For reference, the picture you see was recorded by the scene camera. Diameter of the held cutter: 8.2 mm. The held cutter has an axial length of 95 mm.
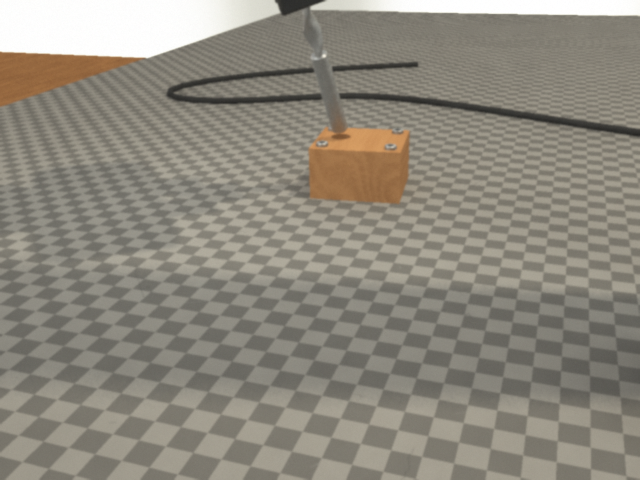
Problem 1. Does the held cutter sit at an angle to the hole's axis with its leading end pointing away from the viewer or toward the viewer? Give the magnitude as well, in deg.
18° away
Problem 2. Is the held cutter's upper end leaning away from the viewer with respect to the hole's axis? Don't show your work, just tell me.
no
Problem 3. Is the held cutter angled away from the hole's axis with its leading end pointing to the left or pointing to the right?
right
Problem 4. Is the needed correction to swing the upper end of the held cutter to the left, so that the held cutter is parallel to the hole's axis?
no
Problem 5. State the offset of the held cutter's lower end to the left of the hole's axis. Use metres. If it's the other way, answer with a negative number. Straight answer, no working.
0.0003
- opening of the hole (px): x=340, y=136
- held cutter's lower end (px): x=340, y=129
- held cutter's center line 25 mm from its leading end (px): x=328, y=86
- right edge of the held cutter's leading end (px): x=346, y=128
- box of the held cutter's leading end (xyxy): [333, 125, 346, 133]
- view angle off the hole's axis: 74°
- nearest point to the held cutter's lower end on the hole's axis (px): x=340, y=127
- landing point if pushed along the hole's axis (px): x=340, y=139
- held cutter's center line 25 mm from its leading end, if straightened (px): x=339, y=79
